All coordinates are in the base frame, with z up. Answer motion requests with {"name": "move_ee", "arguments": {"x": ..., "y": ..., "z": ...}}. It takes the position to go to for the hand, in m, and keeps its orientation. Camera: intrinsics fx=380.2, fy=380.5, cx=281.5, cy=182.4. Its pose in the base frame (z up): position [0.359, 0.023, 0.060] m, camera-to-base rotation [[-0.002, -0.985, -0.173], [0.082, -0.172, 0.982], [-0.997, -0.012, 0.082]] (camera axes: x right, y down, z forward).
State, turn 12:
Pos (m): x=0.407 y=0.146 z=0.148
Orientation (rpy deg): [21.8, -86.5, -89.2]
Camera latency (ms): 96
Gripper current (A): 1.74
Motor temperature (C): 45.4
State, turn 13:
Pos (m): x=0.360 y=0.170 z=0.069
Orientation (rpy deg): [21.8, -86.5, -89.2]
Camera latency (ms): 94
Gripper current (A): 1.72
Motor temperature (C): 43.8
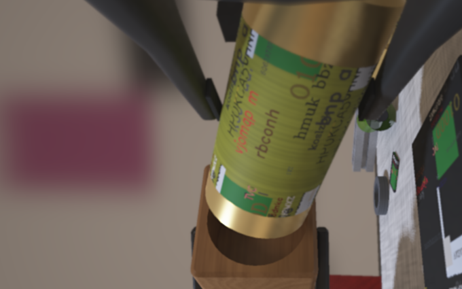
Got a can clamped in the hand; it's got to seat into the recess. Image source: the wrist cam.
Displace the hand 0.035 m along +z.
{"name": "move_ee", "arguments": {"x": 0.360, "y": 0.170, "z": 0.104}}
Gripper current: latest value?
1.72 A
